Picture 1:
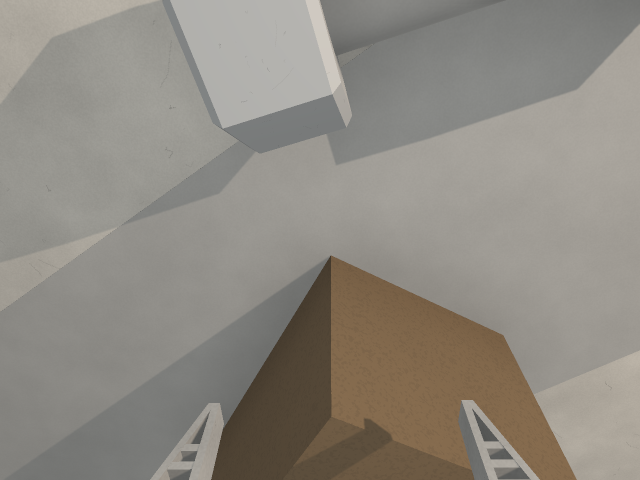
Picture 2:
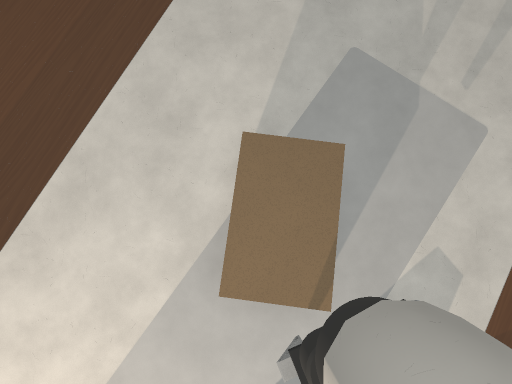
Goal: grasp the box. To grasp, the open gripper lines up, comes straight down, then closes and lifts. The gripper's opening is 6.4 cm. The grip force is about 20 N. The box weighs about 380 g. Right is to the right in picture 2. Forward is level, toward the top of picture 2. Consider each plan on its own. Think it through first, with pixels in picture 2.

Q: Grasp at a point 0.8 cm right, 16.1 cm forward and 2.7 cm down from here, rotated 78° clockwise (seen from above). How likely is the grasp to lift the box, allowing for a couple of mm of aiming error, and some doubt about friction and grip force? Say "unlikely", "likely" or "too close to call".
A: Open fingertips: (311, 131) and (348, 180)
Their height above the table: 7.3 cm
Way in: clear.
The fingers overlap it by 2.1 cm from their tips.
They meet a corner or a slope.
That's too steep for friction to hold.
Answer: unlikely

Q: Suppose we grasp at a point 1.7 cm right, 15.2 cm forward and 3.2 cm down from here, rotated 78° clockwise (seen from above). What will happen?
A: Open fingertips: (319, 141) and (356, 190)
Their height above the table: 6.8 cm
Way in: clear.
The fingers overlap it by 2.5 cm from their tips.
They meet a corner or a slope.
That's too steep for friction to hold.
Answer: It slips out as the fingers close.
